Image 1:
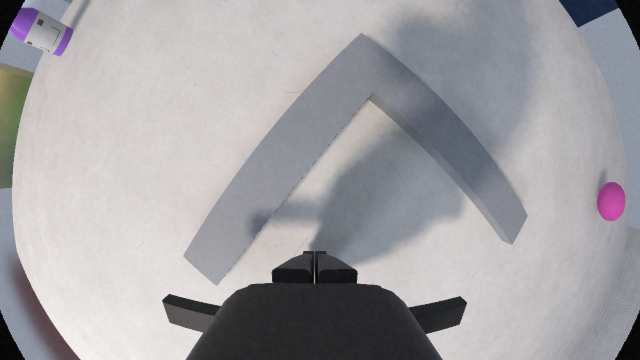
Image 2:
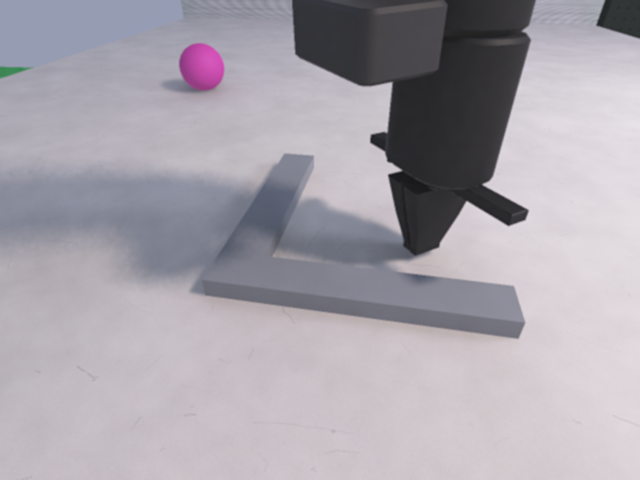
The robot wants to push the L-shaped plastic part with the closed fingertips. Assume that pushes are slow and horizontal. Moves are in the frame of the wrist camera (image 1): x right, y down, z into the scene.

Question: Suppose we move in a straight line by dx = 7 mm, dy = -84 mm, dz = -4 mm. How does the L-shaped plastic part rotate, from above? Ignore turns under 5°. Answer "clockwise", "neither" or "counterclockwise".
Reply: clockwise
